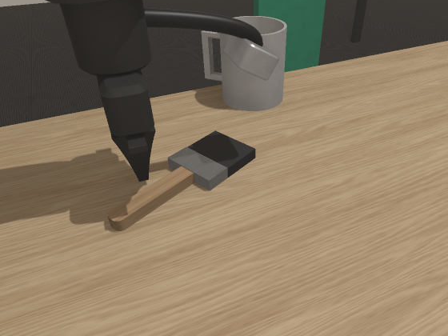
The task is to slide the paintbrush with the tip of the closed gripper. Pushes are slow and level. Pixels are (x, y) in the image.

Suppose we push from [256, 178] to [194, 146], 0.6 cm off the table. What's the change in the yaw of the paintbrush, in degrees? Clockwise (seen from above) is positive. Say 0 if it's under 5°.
-40
